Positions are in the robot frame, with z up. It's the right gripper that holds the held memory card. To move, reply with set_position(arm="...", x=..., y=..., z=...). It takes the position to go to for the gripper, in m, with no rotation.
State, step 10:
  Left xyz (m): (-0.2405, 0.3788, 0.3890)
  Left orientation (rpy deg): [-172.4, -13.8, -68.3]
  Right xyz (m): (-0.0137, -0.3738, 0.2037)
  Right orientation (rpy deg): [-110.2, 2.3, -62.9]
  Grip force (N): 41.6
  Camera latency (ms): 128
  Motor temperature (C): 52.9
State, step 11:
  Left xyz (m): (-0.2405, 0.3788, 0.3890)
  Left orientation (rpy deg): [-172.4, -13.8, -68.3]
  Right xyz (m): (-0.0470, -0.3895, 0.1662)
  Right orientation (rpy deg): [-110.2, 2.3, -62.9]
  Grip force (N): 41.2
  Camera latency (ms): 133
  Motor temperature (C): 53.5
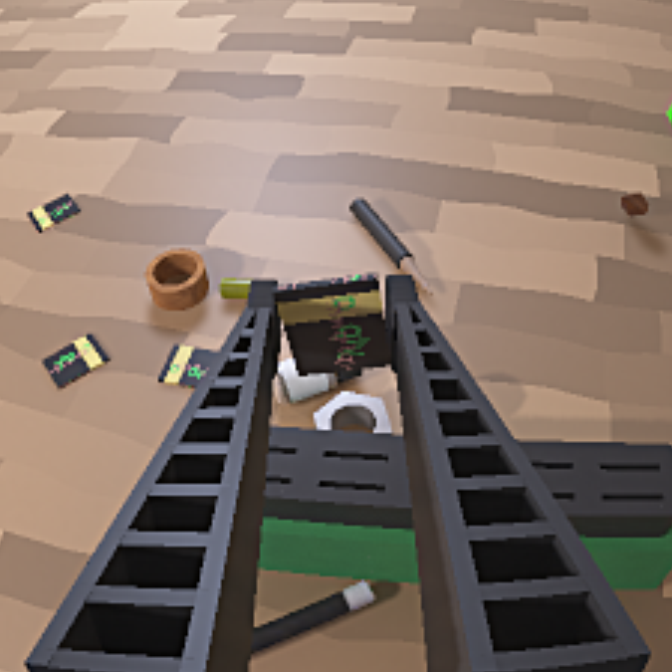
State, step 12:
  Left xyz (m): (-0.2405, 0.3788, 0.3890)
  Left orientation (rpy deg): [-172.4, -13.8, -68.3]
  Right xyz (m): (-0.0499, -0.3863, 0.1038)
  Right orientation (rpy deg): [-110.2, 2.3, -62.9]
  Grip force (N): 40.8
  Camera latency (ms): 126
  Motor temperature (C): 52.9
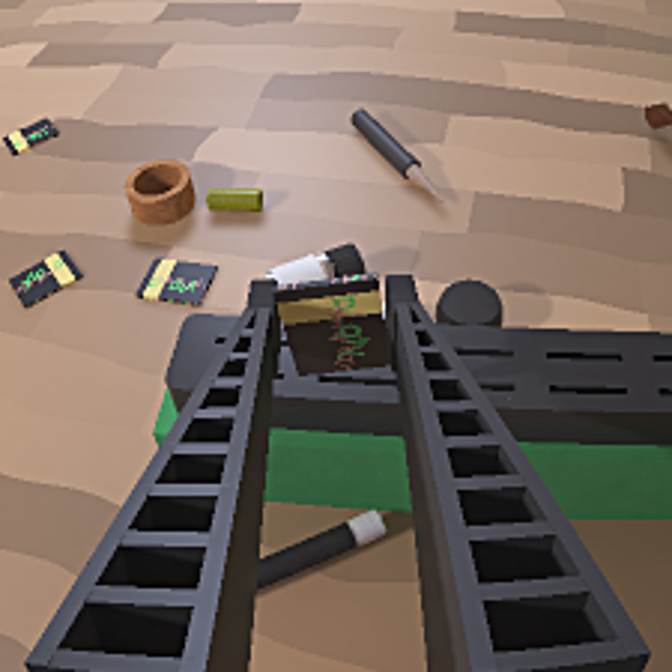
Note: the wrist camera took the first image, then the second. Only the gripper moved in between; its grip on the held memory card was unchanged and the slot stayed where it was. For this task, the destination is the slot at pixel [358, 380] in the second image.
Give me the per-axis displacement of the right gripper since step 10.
(-0.0362, -0.0125, -0.0999)

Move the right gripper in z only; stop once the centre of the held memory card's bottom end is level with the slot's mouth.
set_position(arm="right", x=-0.0499, y=-0.3863, z=0.0753)
